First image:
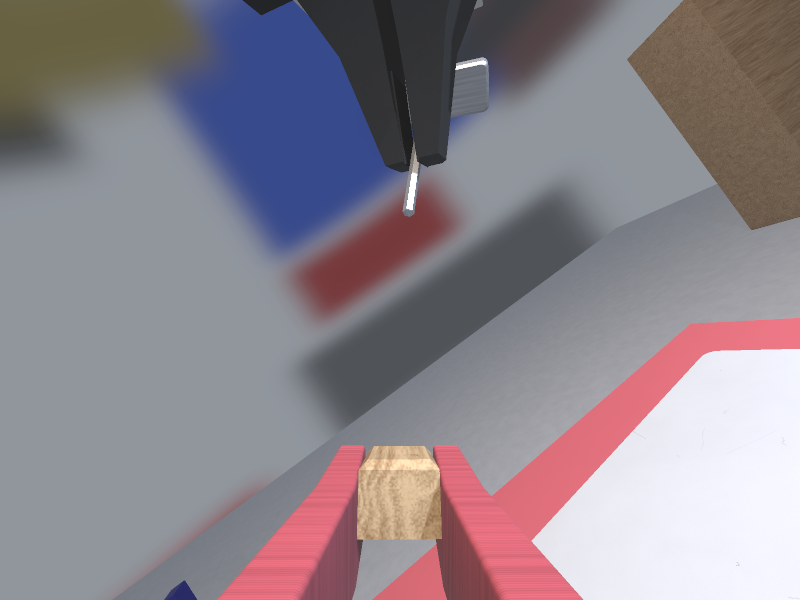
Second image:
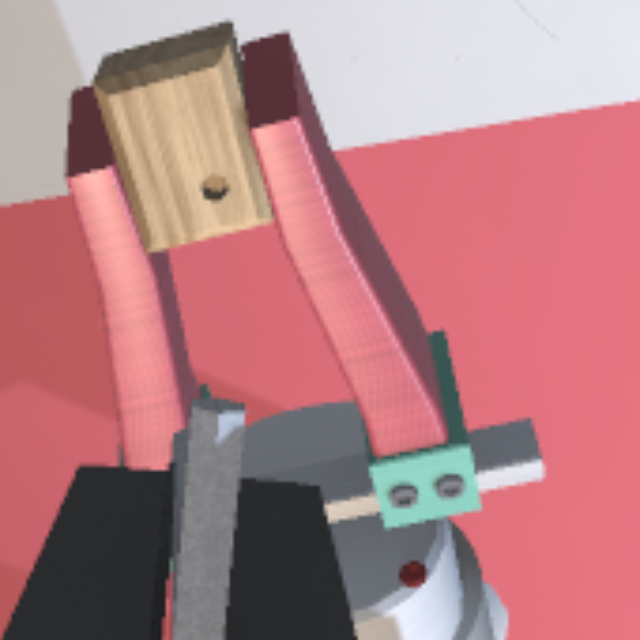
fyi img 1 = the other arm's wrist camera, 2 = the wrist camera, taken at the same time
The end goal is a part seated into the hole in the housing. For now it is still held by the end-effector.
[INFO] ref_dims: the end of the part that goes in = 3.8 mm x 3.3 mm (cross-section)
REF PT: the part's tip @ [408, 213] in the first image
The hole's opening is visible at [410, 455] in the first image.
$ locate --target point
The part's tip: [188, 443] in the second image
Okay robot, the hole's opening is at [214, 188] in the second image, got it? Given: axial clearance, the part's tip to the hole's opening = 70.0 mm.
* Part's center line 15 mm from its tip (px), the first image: [413, 179]
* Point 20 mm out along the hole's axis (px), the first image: [409, 376]
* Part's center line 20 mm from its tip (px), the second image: [191, 512]
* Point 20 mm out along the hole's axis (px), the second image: [207, 240]
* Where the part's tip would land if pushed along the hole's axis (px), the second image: [218, 199]
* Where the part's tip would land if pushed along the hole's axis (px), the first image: [411, 456]

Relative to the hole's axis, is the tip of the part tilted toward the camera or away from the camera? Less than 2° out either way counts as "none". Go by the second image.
Away

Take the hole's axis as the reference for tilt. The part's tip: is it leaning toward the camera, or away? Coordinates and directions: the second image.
away

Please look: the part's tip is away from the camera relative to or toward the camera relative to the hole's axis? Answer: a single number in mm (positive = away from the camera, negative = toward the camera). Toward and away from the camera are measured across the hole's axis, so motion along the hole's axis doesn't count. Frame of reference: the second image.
2

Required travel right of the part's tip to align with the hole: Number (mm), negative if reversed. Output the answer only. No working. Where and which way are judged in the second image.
-1

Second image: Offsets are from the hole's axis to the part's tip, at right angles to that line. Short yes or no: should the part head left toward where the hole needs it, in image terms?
Yes

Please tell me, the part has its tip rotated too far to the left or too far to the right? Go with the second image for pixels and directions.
Too far to the left.

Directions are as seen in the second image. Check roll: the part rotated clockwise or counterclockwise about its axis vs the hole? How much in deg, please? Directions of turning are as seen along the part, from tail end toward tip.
Unclear from this view: probably between 24° clockwise and 9° counterclockwise. I'd look again from closer, or from another side.
